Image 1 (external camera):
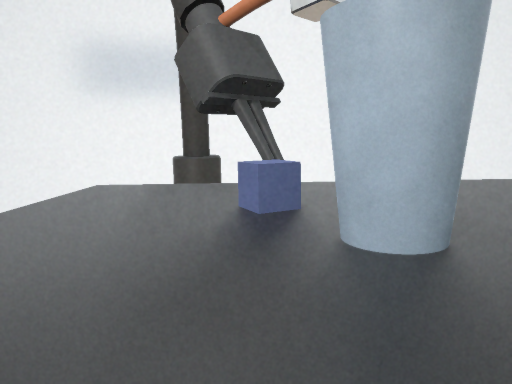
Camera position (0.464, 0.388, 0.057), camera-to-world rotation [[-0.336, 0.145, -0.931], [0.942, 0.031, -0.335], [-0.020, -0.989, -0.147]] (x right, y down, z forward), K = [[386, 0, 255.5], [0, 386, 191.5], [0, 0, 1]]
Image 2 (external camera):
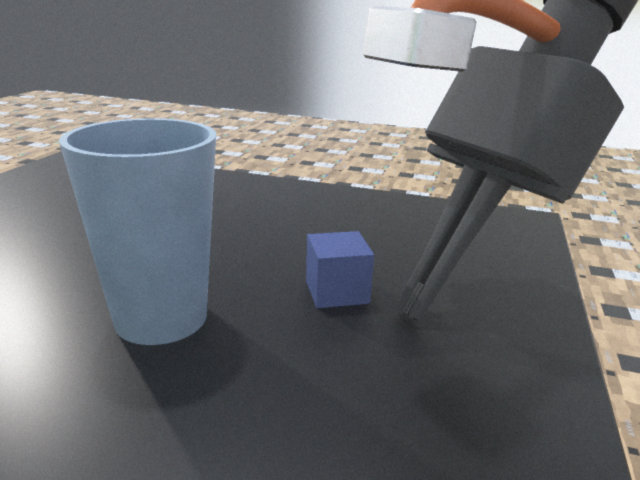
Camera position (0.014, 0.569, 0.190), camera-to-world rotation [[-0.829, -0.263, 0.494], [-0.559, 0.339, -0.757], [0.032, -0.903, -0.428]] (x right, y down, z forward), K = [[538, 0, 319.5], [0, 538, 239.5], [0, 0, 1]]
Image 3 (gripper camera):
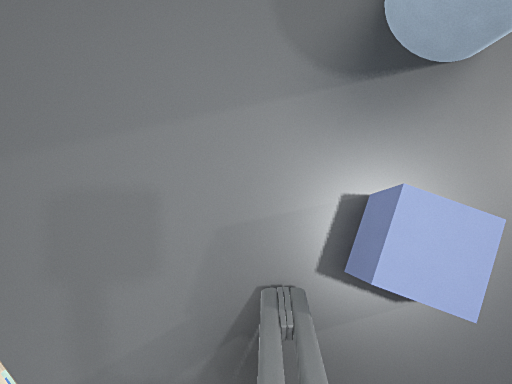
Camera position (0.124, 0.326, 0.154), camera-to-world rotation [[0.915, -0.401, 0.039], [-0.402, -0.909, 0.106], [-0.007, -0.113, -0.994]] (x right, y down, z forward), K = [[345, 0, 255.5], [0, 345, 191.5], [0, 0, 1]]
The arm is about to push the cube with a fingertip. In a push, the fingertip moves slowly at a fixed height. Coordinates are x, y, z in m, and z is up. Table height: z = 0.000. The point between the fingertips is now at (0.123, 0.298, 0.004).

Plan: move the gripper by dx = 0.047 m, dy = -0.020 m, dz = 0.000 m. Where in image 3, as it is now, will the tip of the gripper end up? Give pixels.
(404, 291)

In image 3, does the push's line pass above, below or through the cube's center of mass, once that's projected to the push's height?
Below it

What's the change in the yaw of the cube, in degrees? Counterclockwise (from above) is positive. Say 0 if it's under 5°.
14

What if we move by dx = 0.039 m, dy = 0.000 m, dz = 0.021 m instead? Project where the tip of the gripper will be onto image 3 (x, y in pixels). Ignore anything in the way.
(382, 260)
